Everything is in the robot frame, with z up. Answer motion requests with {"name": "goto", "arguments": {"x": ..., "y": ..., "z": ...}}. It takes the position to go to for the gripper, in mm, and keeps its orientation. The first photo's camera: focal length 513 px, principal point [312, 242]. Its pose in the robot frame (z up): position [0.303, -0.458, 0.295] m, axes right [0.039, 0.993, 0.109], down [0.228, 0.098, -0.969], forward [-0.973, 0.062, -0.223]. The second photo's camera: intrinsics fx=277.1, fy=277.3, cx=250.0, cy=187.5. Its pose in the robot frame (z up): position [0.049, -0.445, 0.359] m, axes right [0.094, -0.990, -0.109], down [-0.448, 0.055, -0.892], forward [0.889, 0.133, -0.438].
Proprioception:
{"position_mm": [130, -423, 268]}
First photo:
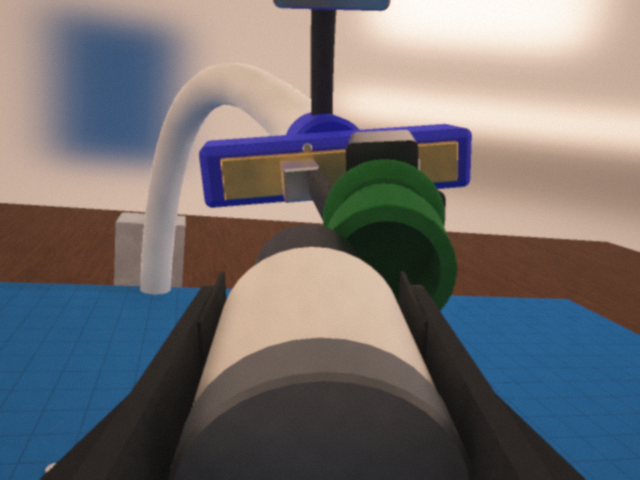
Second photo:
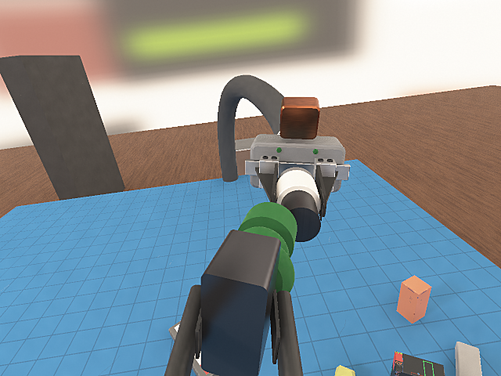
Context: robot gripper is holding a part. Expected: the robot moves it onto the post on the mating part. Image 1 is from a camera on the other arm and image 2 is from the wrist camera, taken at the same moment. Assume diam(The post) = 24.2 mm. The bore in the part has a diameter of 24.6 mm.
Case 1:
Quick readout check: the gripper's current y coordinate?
-423 mm

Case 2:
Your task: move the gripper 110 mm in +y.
{"name": "goto", "arguments": {"x": 130, "y": -313, "z": 268}}

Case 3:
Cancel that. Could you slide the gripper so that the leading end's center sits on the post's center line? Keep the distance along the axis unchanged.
{"name": "goto", "arguments": {"x": 130, "y": -441, "z": 266}}
